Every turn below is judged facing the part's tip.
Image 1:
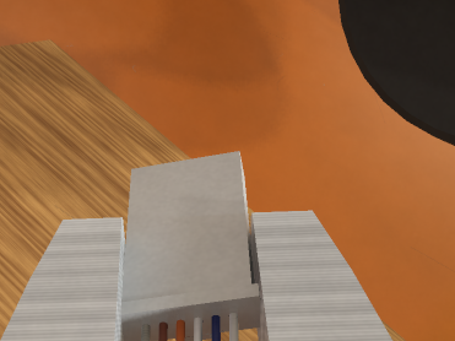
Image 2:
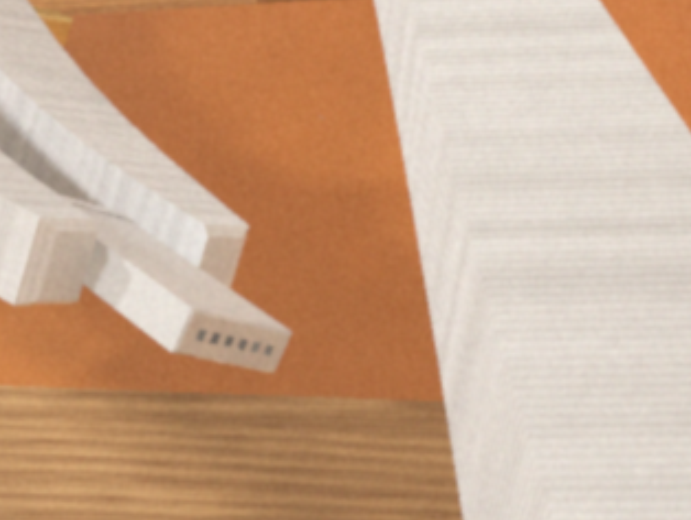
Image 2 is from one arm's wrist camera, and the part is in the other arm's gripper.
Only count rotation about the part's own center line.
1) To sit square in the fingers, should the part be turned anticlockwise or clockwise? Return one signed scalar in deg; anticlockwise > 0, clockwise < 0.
10
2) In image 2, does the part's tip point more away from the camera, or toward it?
toward
